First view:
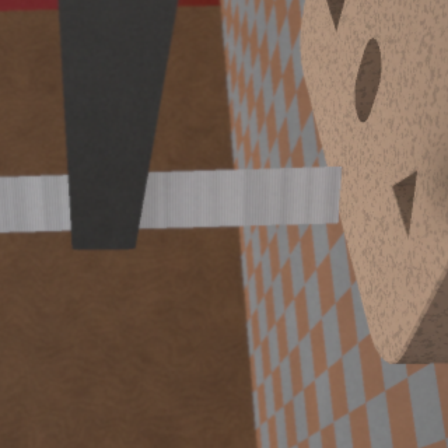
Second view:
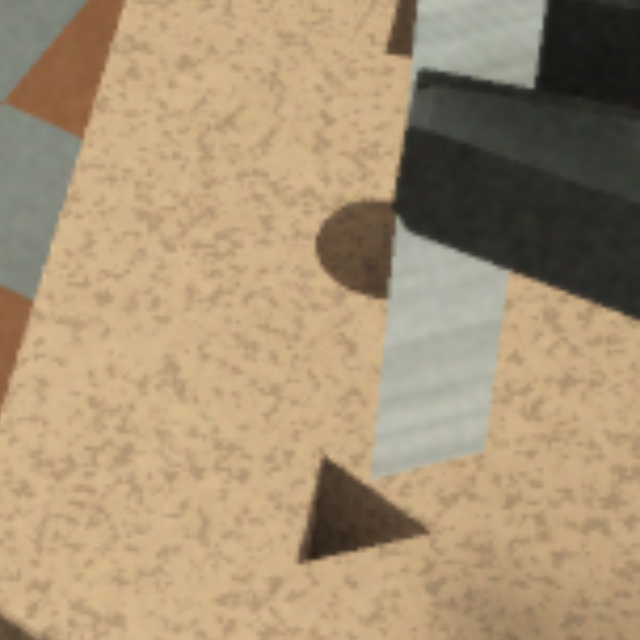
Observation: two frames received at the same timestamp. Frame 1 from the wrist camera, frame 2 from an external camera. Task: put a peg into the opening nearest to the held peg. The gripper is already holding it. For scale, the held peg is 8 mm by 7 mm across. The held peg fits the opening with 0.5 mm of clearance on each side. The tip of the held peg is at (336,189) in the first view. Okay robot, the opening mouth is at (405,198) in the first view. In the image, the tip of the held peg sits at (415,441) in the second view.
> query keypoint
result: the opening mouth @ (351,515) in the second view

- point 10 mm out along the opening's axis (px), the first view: (333,199)
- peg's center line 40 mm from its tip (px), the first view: (46,198)
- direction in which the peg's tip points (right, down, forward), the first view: [1.00, -0.02, -0.08]
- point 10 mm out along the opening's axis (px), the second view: (367,422)
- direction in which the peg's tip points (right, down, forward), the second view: [0.02, 0.55, 0.83]
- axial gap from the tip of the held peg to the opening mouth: 11 mm
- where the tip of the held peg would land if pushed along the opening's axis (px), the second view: (396,539)
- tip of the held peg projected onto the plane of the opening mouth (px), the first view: (414,188)
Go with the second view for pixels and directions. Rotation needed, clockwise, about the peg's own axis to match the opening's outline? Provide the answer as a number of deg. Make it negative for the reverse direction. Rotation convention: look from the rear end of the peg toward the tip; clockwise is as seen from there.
0
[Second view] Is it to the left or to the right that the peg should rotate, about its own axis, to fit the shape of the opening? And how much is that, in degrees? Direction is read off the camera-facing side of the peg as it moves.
0°
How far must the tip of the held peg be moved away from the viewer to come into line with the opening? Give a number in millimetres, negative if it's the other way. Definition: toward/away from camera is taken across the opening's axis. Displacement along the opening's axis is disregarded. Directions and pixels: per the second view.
1
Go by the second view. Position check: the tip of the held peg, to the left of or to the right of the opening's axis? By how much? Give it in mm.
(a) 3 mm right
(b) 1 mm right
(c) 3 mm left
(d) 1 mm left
a
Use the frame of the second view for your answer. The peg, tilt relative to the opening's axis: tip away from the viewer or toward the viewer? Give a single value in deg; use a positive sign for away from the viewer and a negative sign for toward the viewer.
-2
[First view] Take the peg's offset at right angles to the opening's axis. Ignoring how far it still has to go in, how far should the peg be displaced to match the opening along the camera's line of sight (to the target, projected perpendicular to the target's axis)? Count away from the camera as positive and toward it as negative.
+3 mm
